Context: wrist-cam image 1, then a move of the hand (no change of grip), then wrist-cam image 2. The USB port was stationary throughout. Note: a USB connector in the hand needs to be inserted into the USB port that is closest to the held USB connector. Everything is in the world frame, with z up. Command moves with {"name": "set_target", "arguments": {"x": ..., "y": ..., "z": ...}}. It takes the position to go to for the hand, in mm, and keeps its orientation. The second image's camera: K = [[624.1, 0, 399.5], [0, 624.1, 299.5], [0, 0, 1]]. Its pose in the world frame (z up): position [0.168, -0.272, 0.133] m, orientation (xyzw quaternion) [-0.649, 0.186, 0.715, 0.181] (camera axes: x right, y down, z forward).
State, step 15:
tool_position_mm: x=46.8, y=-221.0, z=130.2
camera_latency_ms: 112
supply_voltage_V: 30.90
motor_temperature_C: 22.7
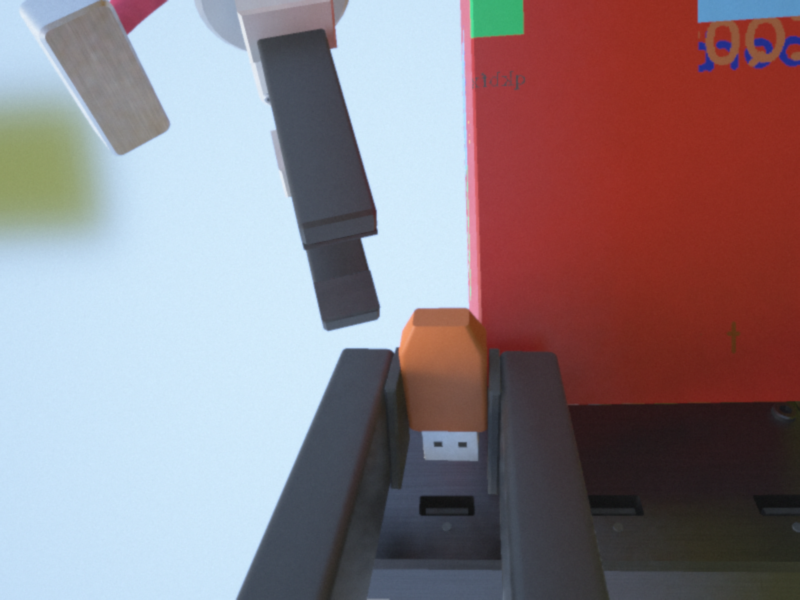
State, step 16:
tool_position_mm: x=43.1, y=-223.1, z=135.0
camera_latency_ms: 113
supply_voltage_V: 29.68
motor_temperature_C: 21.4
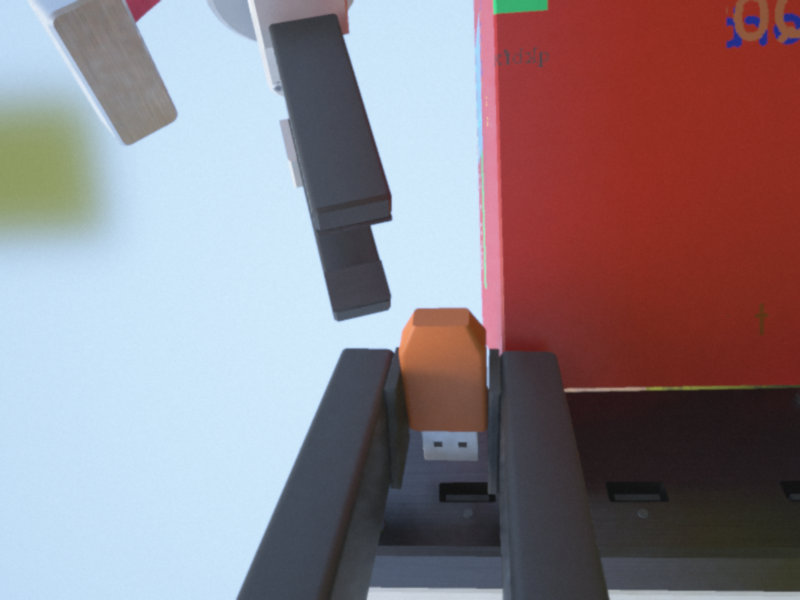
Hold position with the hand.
{"name": "set_target", "arguments": {"x": 43.1, "y": -223.1, "z": 135.0}}
